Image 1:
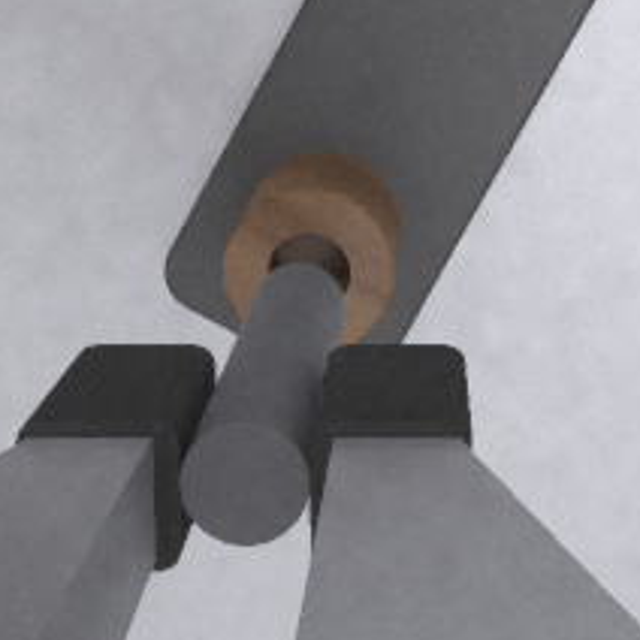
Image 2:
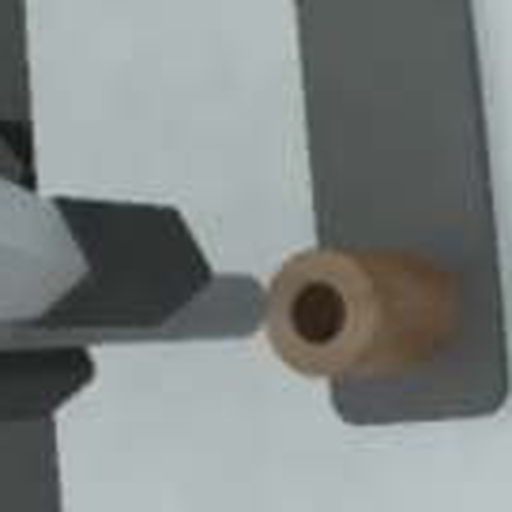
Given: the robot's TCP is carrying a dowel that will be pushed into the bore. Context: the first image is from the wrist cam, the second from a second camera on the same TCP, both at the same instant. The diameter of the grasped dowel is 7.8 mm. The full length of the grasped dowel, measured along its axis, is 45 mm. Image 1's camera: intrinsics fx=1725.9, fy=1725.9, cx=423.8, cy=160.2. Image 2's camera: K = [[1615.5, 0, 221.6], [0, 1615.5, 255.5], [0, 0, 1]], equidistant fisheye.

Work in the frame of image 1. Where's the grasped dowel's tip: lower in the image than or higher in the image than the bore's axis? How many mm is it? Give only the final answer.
higher, 1 mm
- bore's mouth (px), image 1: (308, 273)
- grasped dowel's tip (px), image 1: (299, 307)
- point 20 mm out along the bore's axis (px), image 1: (293, 325)
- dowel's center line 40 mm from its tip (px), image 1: (252, 458)
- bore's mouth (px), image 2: (317, 313)
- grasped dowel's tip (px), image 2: (239, 305)
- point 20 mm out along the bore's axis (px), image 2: (232, 315)
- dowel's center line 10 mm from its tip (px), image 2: (191, 306)
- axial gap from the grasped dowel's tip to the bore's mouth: 18 mm
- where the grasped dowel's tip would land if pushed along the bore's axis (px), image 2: (316, 304)
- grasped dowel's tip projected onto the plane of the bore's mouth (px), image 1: (312, 263)
